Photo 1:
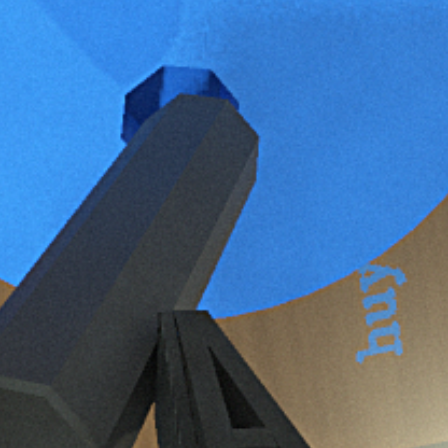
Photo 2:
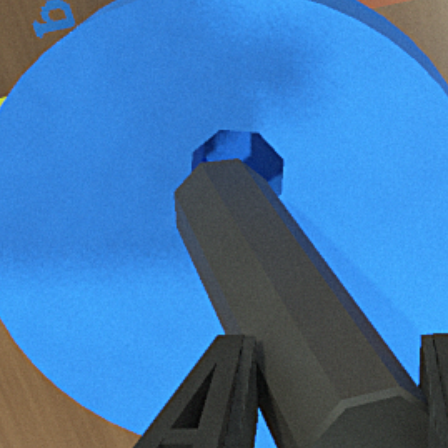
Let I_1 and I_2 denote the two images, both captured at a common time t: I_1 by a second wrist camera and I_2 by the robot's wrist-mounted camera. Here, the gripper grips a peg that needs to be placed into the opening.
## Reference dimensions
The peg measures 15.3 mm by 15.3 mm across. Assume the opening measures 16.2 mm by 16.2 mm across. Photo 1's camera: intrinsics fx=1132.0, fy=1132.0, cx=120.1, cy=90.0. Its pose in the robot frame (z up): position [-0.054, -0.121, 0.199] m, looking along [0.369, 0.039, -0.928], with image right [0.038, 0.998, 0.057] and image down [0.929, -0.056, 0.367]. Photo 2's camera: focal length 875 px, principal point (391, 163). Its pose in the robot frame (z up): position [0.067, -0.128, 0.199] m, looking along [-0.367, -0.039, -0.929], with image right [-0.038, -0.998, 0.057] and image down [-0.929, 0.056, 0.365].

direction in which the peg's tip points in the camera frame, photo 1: [0.29, -0.33, 0.90]
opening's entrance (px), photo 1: (179, 120)
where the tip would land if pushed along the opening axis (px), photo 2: (228, 176)
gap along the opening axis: 11 mm
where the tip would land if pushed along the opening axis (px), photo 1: (192, 116)

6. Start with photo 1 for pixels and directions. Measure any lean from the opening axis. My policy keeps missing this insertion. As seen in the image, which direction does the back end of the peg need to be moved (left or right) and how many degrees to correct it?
Right, 19 degrees

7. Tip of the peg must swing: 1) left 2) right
1
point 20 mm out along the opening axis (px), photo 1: (196, 183)
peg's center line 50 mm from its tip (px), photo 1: (78, 350)
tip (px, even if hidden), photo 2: (220, 201)
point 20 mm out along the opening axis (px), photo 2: (223, 221)
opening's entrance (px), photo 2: (237, 173)
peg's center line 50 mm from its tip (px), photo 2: (318, 366)

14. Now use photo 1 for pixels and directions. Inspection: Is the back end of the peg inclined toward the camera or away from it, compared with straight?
The back end is inclined 7° toward the camera.

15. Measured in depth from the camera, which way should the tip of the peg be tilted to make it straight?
Toward the camera
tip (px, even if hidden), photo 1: (201, 148)
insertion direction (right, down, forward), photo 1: [-0.06, -0.37, 0.93]
